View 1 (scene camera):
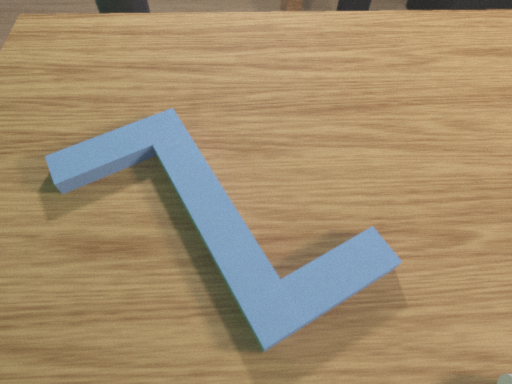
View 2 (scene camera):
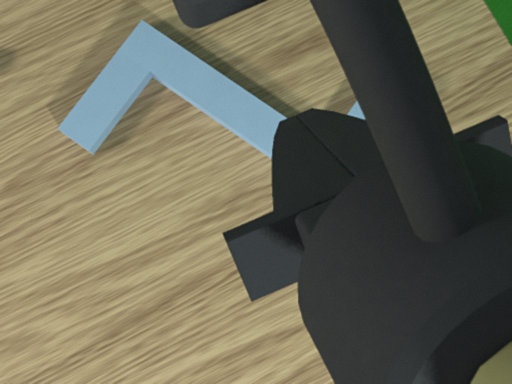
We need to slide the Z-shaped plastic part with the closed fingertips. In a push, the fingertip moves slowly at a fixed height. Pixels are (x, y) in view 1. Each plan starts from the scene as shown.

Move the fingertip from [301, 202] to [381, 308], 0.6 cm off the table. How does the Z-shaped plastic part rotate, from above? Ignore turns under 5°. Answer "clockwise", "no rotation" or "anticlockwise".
clockwise

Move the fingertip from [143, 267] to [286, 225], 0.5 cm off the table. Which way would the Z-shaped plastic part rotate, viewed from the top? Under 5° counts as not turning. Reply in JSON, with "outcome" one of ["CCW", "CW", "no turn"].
{"outcome": "CCW"}

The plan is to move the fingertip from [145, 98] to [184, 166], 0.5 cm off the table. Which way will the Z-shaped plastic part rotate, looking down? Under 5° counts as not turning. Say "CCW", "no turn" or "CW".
no turn

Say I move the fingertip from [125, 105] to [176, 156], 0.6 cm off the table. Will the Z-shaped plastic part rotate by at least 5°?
No.

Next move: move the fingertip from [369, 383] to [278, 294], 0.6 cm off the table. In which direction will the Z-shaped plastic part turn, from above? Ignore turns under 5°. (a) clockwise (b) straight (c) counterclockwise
b
